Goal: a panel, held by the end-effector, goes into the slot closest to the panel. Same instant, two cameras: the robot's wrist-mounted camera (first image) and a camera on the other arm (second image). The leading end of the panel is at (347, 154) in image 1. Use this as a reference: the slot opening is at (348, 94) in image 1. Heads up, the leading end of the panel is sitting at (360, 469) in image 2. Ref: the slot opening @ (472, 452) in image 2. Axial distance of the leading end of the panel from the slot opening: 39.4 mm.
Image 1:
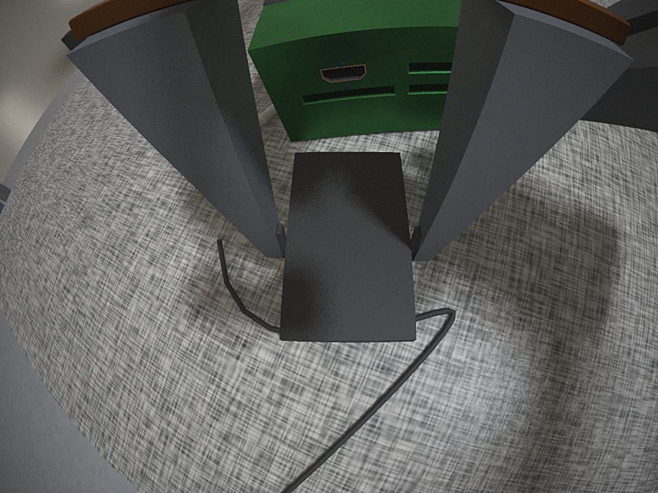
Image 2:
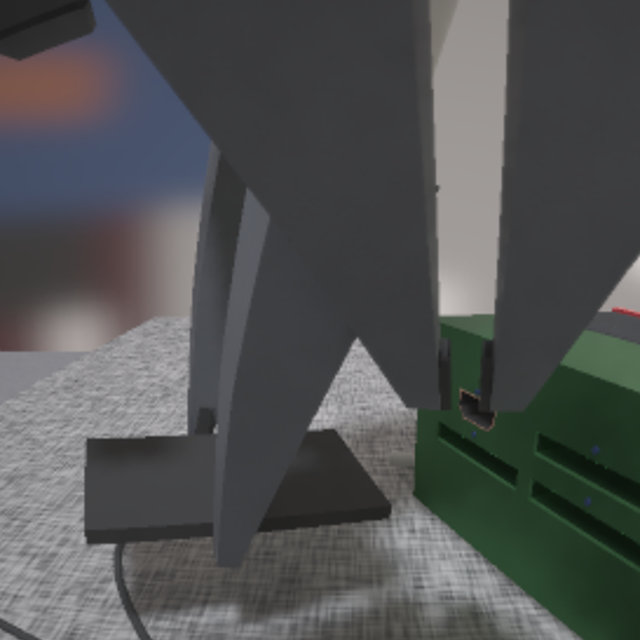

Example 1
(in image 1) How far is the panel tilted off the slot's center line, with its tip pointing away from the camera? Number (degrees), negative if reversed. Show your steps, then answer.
Tip at (347, 154)
50 mm back along its center line: (348, 257)
If it were straight, that would be at (349, 260)
The difference has a component of 2.4 px nearer to the camera
At about 0.8 px/mm, that's 2.4 / 0.8 = 3.0 mm
Its back end leans asin(3.0 / 50) = 3° that way, so its tip points further from the camera
=> +3

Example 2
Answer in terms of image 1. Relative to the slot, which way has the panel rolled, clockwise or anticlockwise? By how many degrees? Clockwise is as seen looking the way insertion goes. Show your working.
Across its tip, its midline runs from (295, 155) to (399, 155)
Matched to the slot, that would run from (296, 159) to (399, 150)
So it's rolled about 8° clockwise
=> clockwise, 8°

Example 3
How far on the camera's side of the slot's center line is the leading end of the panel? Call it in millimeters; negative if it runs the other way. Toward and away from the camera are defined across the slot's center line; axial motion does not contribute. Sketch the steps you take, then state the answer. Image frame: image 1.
Image 1: tip at (347, 154), slot at (348, 94)
Image 2: tip at (360, 469), slot at (472, 452)
Let g be the gap along the axis, d the offset away from image 1's camera, and s the offset to the right in image 1
s ≈ -1.2 mm
In image 1 it looks 27.3 mm out along the axis: 0.67 g + 0.74 d = 27.3
In image 2 it looks 0.3 mm across the axis (down is positive): 0.85 d + 0.52 s = 0.3
Solving: g = 39.5 mm, d = 1.1 mm
=> -1.1

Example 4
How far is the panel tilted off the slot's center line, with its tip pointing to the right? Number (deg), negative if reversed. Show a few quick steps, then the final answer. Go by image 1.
Tip at (347, 154)
50 mm back along its center line: (348, 257)
If it were straight, that would be at (349, 260)
The difference has a component of 0.7 px to the left
At about 2.63 px/mm, that's 0.7 / 2.63 = 0.3 mm
Its back end leans asin(0.3 / 50) = 0° that way
=> 0

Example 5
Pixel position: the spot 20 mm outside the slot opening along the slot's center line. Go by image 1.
(349, 121)

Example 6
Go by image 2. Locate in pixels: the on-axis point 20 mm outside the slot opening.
(419, 460)

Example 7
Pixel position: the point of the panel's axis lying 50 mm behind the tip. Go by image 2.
(196, 480)

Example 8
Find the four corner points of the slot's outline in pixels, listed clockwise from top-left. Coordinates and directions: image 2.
(438, 422), (516, 471), (514, 488), (437, 437)

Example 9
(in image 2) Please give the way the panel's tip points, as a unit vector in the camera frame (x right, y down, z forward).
[0.88, -0.02, 0.48]

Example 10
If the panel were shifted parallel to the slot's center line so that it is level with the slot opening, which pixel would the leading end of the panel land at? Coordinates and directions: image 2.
(470, 453)

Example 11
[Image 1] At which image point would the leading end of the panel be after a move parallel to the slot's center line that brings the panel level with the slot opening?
(345, 96)
